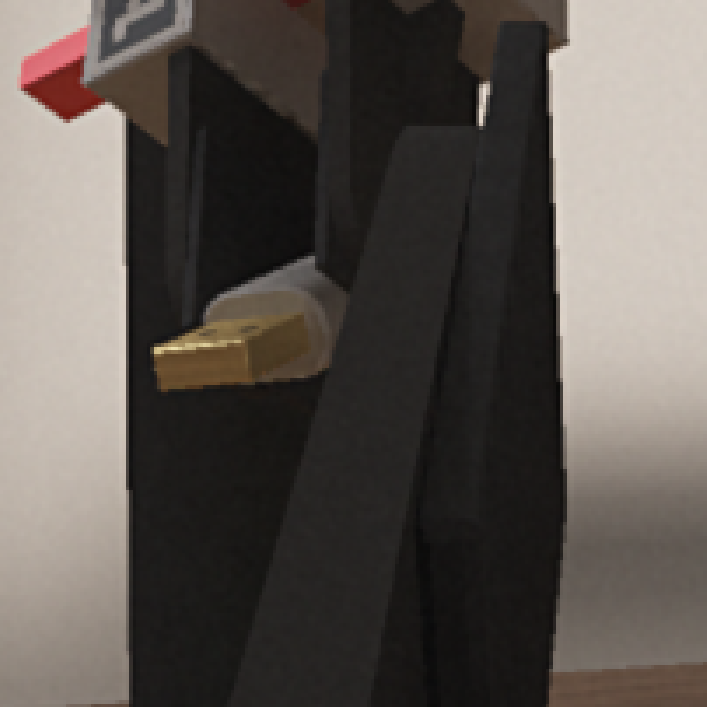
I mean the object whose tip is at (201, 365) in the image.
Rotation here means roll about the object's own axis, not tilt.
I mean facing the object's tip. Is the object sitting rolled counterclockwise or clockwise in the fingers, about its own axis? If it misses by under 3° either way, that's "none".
clockwise
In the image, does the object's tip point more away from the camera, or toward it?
toward
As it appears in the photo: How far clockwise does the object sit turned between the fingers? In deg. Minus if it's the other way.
+14.9
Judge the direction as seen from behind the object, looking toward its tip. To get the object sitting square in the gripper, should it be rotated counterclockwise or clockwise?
clockwise
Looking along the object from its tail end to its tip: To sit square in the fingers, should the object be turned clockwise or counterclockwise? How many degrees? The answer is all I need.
clockwise, 14.9°
